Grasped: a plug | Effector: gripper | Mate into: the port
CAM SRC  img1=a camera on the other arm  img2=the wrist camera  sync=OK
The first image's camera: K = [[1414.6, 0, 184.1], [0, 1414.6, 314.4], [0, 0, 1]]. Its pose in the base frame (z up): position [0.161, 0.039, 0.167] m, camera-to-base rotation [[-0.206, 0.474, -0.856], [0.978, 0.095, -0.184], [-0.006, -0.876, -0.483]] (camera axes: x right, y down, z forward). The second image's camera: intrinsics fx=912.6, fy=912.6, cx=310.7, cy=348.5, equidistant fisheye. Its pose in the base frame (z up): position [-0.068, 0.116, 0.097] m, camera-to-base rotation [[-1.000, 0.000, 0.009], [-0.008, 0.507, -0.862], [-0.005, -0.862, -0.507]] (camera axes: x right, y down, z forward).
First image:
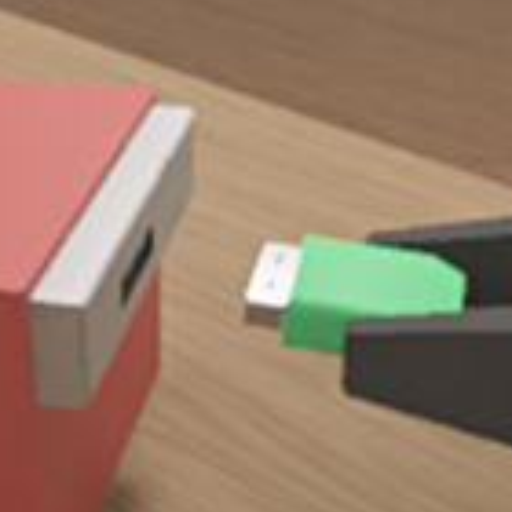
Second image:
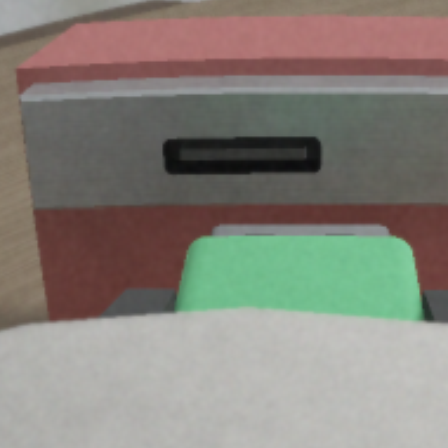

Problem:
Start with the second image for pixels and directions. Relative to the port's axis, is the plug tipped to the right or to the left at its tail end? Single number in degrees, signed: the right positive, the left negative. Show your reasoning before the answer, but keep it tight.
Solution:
Tip at [300, 242]
10 mm back along its center line: [299, 281]
If it were straight, that would be at [299, 275]
The difference has a component of 1.7 px to the right
At about 7.96 px/mm, that's 1.7 / 7.96 = 0.2 mm
Its tail end leans asin(0.2 / 10) = 1° that way, so its tip points to the left
Answer: 1
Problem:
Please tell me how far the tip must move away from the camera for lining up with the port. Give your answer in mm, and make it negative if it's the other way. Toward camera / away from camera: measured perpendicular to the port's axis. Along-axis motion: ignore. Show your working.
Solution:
The second image: tip at [300, 242], port at [241, 155]
The first image: tip at [255, 282], port at [137, 266]
Let g be the gap along the axis, d the offset away from the second image's camera, and s the offset to the right in the second image
s ≈ 10.1 mm
In the second image it looks 9.5 mm out along the axis: 0.32 g + 0.94 d - 0.1 s = 9.5
In the first image it looks 21.6 mm out along the axis: 0.98 g + 0.07 d + 0.21 s = 21.6
Solving: g = 19.6 mm, d = 4.5 mm
Answer: -4.5
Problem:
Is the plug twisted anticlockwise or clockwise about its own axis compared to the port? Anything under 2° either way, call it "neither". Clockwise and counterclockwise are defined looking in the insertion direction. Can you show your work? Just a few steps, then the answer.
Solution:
Across its tip, its midline runs from [212, 243] to [389, 243]
Matched to the port, that would run from [212, 243] to [389, 242]
So it's rolled about 0°
Answer: neither
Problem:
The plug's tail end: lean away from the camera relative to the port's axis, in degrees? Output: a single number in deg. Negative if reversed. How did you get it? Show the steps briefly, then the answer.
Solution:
If it were straight, the plug would be seen about 24° from end-on
It's seen about 29° from end-on
Its tail end leans 29 - 24 = 5° further from the camera, so its tip points nearer to the camera
Answer: 5
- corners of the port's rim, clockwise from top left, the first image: [152, 222], [153, 251], [121, 313], [120, 282]
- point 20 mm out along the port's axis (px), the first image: [248, 276]
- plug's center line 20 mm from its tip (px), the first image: [363, 301]
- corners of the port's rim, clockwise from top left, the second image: [162, 138], [321, 136], [321, 173], [164, 175]
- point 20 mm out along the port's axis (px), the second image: [230, 203]
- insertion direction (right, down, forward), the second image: [0.01, -0.51, 0.86]
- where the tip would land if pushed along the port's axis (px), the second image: [302, 191]
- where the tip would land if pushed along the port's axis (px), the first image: [149, 272]
